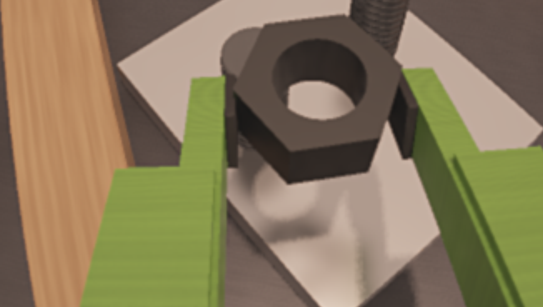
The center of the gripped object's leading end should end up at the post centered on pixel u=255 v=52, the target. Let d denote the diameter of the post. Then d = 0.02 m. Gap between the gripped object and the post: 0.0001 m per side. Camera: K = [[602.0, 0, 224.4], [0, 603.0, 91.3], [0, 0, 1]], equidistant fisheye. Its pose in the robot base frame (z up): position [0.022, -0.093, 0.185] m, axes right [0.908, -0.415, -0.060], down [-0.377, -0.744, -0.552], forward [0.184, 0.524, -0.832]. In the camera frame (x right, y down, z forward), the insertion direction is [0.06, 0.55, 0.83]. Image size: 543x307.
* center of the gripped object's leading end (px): (314, 117)
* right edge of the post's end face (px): (288, 53)
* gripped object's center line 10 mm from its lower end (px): (317, 94)
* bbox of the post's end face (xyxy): [222, 27, 288, 79]
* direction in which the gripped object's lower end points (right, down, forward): [0.05, 0.53, 0.84]
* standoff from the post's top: 10.6 mm
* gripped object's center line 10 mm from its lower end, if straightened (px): (317, 94)
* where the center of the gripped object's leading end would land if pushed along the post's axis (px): (311, 139)

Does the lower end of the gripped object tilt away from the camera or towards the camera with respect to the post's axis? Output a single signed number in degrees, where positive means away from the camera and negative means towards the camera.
1

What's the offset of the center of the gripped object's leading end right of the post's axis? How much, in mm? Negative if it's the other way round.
15.4

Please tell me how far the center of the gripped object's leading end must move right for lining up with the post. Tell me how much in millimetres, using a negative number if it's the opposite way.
-15.4

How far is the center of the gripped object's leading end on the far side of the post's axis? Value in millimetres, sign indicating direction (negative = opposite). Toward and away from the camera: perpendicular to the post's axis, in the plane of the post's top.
-26.4

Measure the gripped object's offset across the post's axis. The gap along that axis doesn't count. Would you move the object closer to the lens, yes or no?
No

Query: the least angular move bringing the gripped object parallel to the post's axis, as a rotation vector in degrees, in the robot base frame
[-1, 0, 0]

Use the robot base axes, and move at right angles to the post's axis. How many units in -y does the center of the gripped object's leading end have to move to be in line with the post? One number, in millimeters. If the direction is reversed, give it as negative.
-30.6

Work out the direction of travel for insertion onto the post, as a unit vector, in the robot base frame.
[0.00, 0.00, -1.00]

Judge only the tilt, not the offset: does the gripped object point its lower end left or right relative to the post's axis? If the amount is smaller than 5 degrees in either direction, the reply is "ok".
ok
